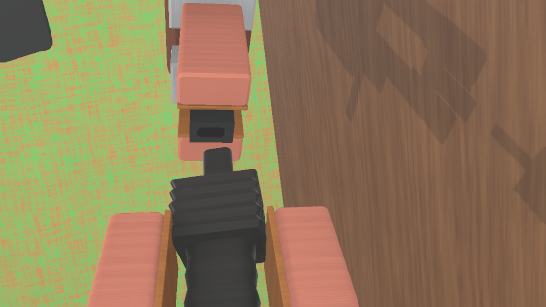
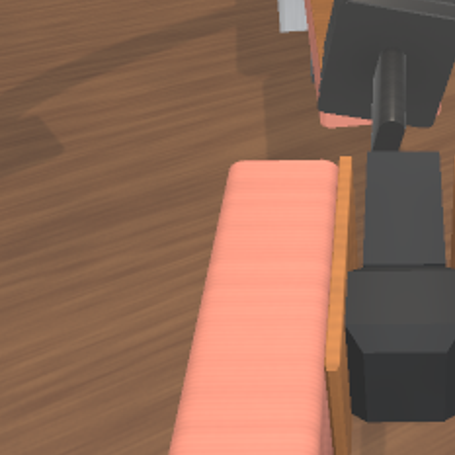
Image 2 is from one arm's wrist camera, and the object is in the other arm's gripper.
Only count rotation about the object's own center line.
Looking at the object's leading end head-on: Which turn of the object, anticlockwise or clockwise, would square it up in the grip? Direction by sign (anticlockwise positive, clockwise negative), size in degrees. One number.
9

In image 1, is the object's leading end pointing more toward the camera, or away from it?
away

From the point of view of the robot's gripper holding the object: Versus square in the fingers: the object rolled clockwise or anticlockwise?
anticlockwise

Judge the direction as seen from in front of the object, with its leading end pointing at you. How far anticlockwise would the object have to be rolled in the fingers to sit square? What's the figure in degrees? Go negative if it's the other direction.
9
